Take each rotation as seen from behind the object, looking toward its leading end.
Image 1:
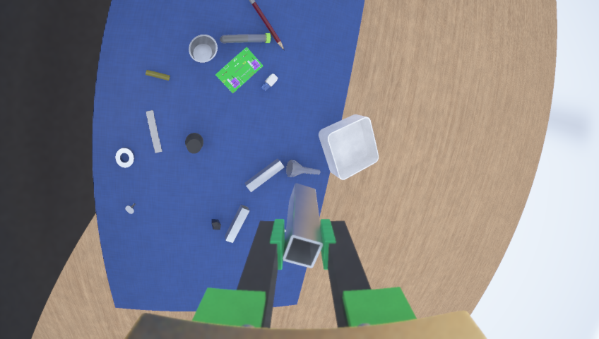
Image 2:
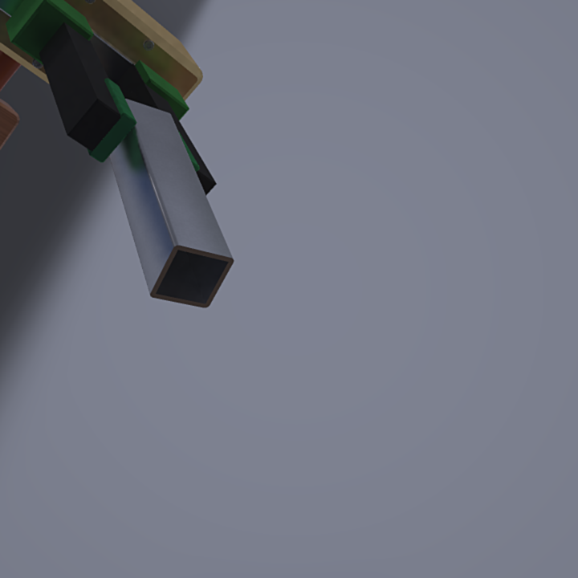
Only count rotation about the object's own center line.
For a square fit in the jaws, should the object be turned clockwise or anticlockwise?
Anticlockwise

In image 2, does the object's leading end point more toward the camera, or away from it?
Toward

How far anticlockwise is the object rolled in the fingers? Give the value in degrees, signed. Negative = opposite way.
-18
